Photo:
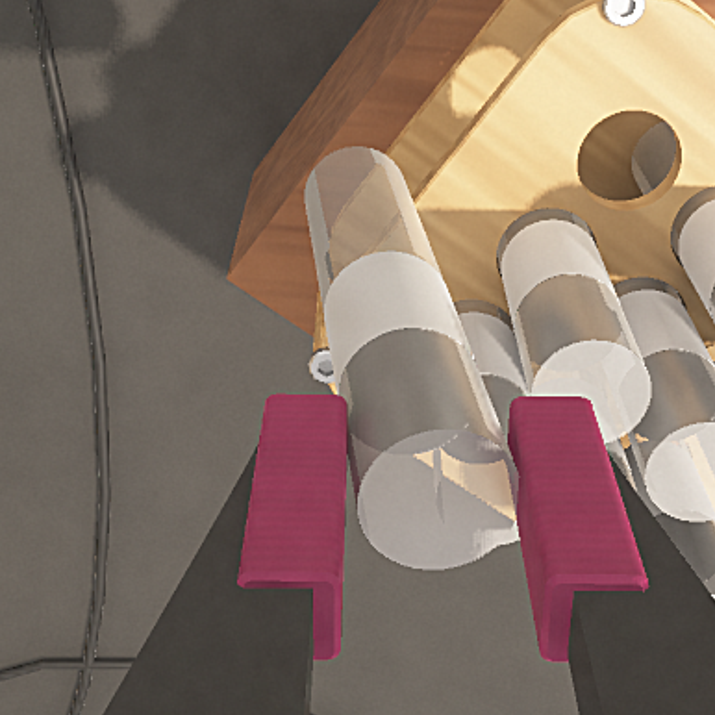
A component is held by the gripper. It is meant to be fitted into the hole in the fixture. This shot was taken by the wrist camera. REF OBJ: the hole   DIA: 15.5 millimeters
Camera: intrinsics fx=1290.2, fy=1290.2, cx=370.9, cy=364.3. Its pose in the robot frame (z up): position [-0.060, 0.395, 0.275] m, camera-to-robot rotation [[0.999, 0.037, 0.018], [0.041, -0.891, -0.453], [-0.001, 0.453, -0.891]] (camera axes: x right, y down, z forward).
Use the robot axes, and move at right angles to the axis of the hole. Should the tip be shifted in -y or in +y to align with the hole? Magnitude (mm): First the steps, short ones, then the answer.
Move right ≈ 39.5 mm, along [0.95, 0.32, 0.00]
Move away from the camera ≈ 8.8 mm, along [0.32, -0.95, 0.00]
y: 39.5 × 0.32 + 8.8 × -0.95 = 4.3 mm
Final answer: +y, 4.3 mm
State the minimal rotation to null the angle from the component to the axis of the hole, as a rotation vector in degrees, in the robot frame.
[0, -6, 0]
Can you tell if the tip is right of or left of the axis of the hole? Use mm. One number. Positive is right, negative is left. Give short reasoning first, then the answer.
Tip at (354, 193), hole at (629, 161)
Gap along the axis ≈ 6.8 mm
Pushed straight in, it lands at (355, 178)
Its miss has a component of 269.4 px left
Scale that way ≈ 6.82 px/mm
Offset = 269.4 / 6.82 = 39.5 mm
Final answer: -39.5
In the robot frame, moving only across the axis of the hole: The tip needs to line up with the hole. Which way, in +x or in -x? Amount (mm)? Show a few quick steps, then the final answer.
Move right ≈ 39.5 mm, along [0.95, 0.32, 0.00]
Move away from the camera ≈ 8.8 mm, along [0.32, -0.95, 0.00]
x: 39.5 × 0.95 + 8.8 × 0.32 = 40.3 mm
Final answer: +x, 40.3 mm
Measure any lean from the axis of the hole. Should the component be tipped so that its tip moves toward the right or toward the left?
Its tip should move toward the right.
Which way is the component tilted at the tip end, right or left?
Left
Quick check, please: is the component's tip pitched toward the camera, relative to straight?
Yes
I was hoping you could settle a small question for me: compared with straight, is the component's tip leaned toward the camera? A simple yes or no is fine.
Yes
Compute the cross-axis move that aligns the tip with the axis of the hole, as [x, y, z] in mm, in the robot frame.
[40.3, 4.3, 0.0]
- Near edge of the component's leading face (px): (341, 151)
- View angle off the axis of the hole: 21°
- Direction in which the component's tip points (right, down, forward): [-0.10, -0.45, 0.89]
